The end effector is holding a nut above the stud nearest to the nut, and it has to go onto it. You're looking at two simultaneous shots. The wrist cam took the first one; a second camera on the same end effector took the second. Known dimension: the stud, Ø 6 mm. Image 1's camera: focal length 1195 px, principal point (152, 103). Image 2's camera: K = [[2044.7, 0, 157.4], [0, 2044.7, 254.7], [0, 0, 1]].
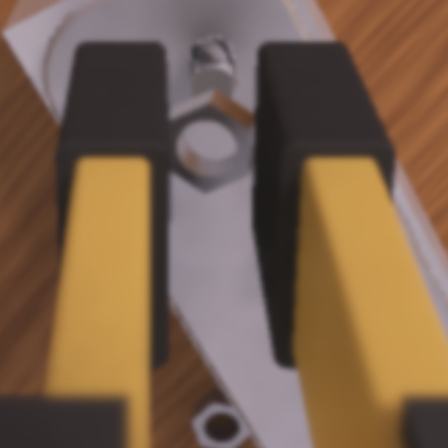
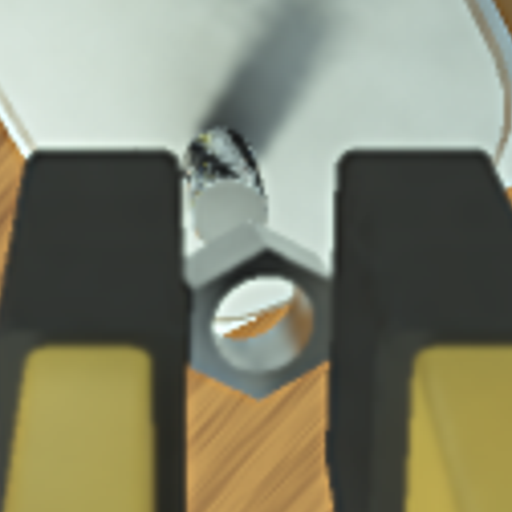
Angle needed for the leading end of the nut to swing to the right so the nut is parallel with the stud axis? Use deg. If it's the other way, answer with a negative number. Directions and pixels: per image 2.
9
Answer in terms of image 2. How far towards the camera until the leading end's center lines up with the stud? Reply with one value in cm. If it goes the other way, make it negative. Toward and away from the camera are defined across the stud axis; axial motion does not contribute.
0.0
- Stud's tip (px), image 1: (212, 86)
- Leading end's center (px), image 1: (213, 132)
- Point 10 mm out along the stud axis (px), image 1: (213, 115)
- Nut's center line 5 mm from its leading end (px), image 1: (207, 148)
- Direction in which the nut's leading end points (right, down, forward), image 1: [0.20, -0.34, 0.92]
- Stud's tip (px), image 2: (229, 215)
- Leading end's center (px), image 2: (244, 293)
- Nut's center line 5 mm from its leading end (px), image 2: (262, 324)
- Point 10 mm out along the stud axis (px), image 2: (238, 266)
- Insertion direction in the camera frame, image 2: [-0.04, -0.37, 0.93]
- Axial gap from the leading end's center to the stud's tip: 1.5 cm
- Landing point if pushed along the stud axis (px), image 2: (229, 214)
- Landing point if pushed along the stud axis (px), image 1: (212, 86)
